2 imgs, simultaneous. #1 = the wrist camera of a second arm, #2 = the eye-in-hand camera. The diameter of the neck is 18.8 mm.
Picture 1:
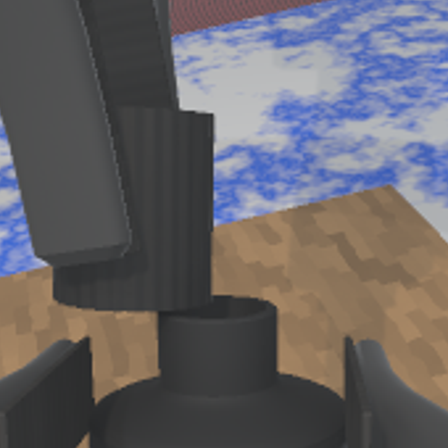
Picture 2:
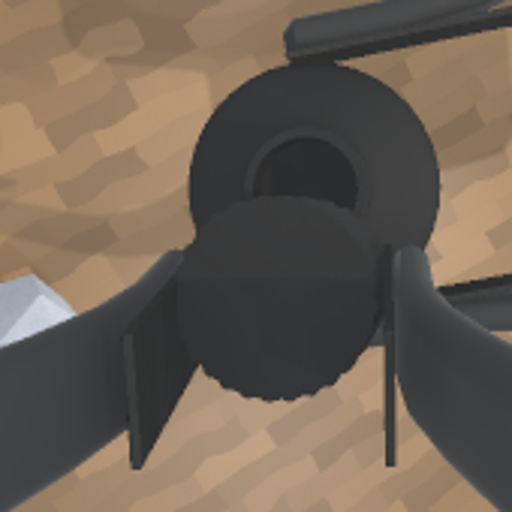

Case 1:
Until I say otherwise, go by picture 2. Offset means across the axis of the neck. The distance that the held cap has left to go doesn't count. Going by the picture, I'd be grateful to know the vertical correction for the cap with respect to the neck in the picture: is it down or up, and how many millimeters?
Up, 14 mm
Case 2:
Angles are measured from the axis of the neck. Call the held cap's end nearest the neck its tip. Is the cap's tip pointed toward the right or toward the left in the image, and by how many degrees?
Toward the right, 3°
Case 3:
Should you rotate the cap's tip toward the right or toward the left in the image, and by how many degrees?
Toward the left, 3°
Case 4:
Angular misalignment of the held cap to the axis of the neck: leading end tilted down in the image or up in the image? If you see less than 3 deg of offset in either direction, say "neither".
neither
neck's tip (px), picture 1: (217, 307)
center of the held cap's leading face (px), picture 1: (133, 298)
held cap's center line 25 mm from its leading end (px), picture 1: (133, 135)
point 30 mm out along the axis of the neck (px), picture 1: (212, 107)
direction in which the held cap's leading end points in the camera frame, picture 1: [-0.04, 0.98, 0.20]
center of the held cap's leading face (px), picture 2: (308, 281)
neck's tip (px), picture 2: (305, 189)
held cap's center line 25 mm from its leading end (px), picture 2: (279, 296)
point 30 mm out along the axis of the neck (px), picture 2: (283, 190)
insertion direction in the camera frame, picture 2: [0.02, -0.06, 1.00]
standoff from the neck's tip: 1 mm
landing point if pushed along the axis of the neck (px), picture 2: (308, 281)
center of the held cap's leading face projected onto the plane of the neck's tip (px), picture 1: (134, 304)
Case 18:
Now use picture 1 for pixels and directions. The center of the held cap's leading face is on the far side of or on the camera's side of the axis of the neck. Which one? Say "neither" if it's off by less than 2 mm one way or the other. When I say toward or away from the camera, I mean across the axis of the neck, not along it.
far side
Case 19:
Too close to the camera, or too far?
Too far.
